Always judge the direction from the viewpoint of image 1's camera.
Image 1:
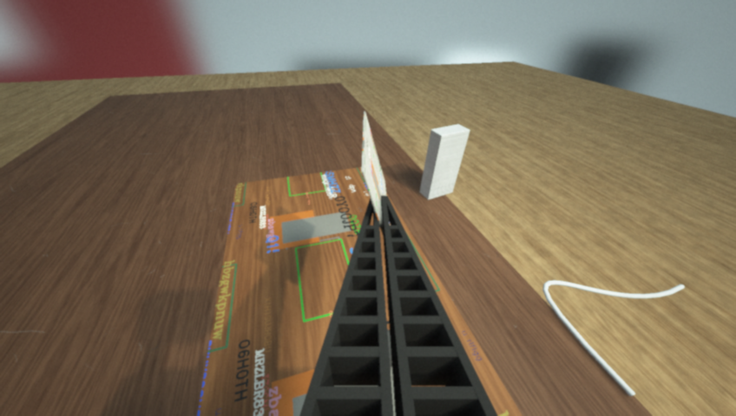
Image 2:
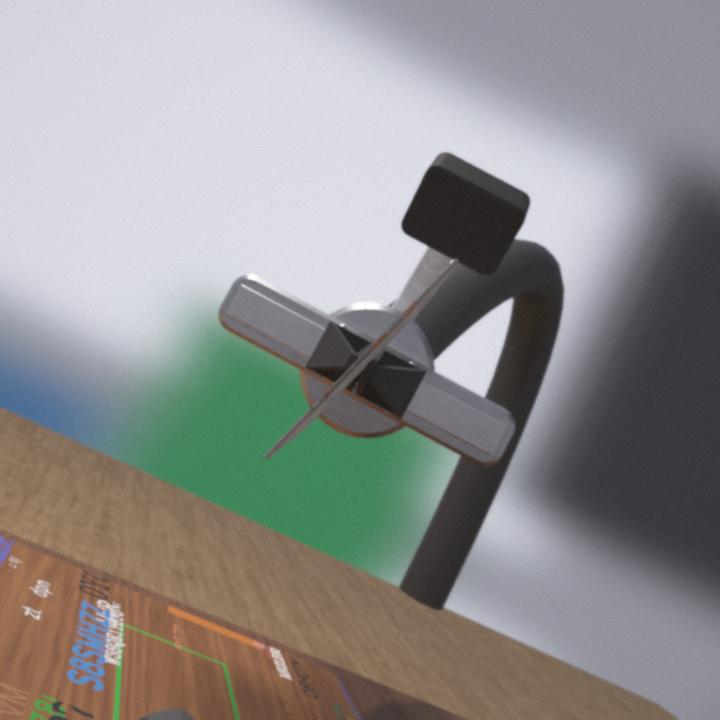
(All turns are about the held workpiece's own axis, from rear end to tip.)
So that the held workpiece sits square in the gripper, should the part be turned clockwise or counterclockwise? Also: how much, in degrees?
clockwise, 16.0°

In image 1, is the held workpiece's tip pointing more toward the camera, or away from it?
away
